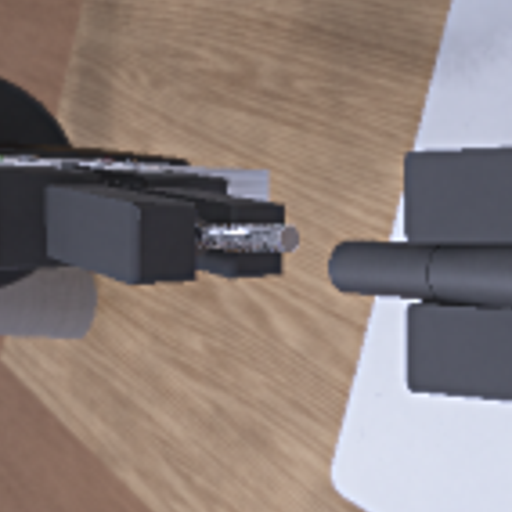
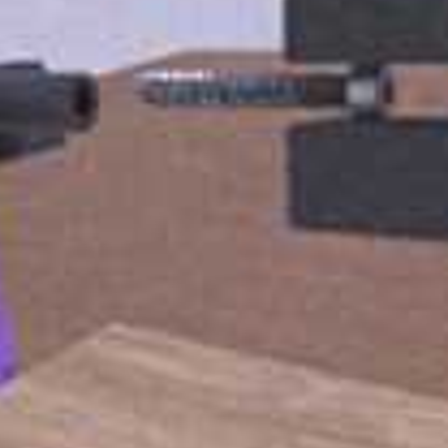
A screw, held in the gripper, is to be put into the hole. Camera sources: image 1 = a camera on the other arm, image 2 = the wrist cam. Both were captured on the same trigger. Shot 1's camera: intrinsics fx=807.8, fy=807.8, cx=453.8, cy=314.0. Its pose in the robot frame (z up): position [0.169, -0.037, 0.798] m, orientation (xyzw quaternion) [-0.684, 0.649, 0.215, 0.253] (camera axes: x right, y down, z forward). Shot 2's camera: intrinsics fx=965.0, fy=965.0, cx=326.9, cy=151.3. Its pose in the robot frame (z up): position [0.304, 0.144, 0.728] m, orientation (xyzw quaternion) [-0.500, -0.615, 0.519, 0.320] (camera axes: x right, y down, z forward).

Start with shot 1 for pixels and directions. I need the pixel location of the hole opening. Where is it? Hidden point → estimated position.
[348, 266]
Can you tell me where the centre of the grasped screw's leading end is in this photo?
[289, 238]
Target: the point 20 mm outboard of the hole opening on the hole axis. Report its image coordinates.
[278, 263]
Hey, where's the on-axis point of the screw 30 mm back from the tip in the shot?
[200, 236]
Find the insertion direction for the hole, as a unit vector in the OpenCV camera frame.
[0.74, 0.08, -0.66]
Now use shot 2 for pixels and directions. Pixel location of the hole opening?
[82, 102]
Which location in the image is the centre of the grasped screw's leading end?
[145, 91]
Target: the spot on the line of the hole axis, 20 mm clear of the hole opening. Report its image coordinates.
[201, 102]
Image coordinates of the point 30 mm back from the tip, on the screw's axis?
[348, 91]
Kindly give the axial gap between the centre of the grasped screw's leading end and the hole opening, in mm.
13.8 mm
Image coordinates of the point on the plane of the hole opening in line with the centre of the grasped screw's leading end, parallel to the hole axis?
[63, 90]
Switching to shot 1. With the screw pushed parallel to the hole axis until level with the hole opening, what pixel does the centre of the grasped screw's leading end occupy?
[339, 239]
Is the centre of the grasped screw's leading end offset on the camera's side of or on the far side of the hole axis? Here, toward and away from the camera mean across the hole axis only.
camera's side
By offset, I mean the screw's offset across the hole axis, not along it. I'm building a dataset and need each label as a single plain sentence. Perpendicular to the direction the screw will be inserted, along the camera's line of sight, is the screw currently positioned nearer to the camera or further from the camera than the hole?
It is positioned nearer to the camera.
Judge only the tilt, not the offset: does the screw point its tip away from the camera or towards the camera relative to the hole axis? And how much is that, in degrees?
0.0°
